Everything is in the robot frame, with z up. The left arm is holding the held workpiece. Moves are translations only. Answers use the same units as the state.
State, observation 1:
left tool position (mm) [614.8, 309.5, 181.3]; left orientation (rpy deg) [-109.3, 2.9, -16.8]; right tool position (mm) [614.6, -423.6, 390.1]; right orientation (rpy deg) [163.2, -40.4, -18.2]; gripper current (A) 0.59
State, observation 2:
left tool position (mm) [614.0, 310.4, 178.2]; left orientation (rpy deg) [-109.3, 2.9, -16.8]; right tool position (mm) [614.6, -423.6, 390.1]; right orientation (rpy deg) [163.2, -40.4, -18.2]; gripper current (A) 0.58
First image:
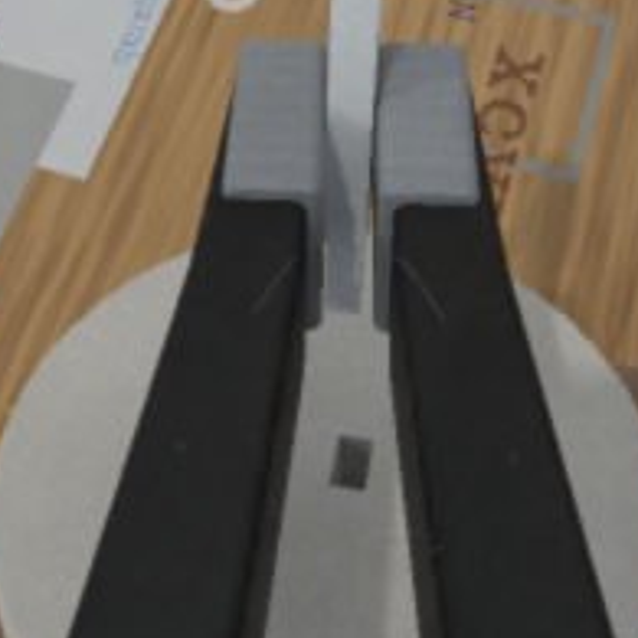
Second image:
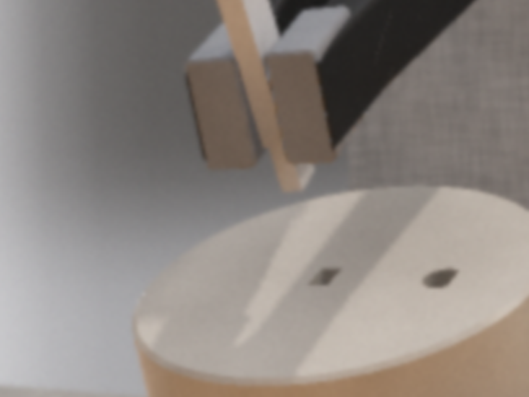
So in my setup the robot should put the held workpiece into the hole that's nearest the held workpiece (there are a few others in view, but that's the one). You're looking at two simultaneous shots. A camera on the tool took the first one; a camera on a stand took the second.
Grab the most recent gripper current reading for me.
0.58 A
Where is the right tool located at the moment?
[614.6, -423.6, 390.1]
